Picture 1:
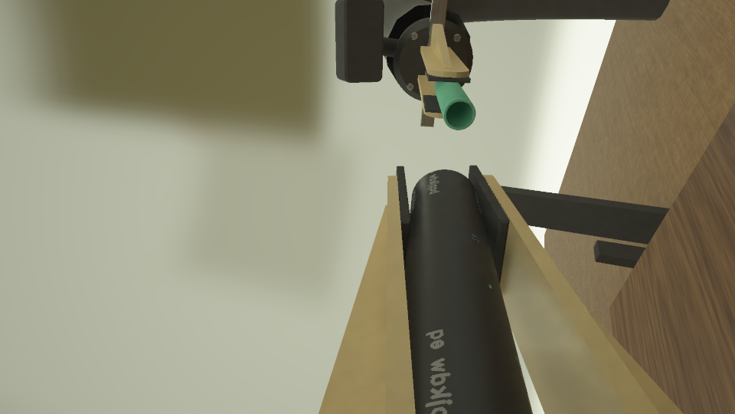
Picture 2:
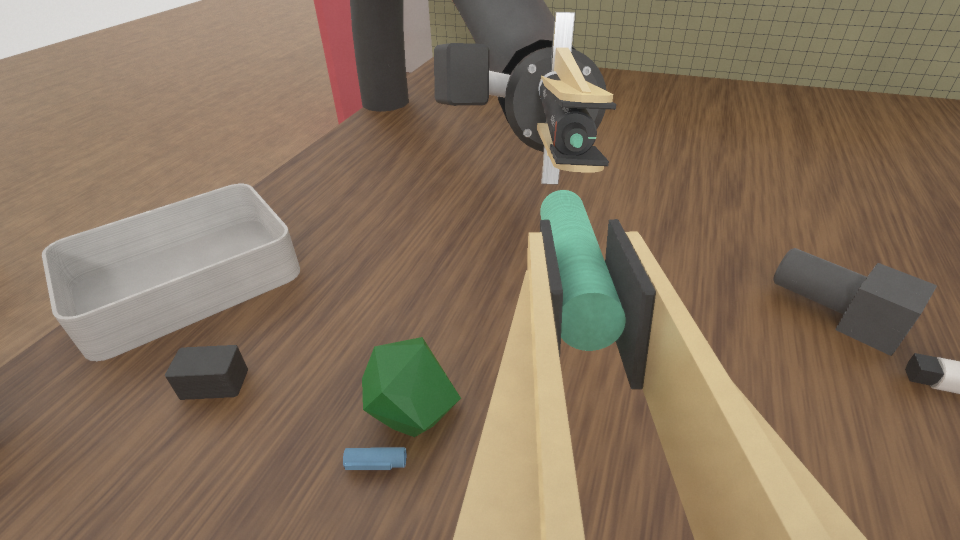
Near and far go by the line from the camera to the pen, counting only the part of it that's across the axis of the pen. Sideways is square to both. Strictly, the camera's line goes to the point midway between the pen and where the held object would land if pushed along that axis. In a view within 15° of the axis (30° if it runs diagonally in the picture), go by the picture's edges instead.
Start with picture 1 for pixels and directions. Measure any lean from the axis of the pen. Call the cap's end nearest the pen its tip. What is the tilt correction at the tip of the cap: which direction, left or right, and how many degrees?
Left, 2.4°
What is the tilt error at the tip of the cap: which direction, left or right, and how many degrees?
Right, 2.4°
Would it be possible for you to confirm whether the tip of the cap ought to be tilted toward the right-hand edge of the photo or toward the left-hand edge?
It ought to be tilted toward the left-hand edge.
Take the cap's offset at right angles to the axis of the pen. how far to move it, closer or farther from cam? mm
farther, 6 mm
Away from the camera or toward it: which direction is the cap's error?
Toward the camera.
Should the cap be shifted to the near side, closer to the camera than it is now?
No
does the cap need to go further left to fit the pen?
yes
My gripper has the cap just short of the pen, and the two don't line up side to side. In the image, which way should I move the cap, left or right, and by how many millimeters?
Left, 9 mm
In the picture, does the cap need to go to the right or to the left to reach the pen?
It needs to go to the left.
